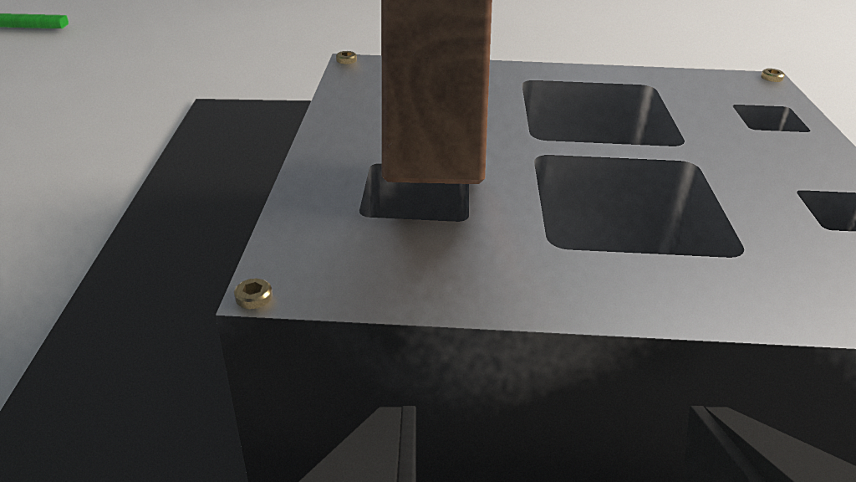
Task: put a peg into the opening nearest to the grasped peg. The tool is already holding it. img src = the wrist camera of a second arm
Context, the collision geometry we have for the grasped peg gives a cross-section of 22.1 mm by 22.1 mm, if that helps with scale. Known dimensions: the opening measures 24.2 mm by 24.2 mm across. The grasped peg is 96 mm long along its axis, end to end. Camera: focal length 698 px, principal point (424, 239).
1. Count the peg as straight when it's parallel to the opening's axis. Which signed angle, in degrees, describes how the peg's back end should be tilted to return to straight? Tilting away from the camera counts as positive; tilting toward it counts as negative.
-19°

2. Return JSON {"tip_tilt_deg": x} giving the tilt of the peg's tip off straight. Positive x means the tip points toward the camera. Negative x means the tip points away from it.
{"tip_tilt_deg": 19}

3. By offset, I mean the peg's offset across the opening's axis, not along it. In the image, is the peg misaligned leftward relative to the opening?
No

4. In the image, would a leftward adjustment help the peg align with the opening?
Yes

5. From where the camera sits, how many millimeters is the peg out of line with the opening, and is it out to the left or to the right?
4.0 mm, to the right
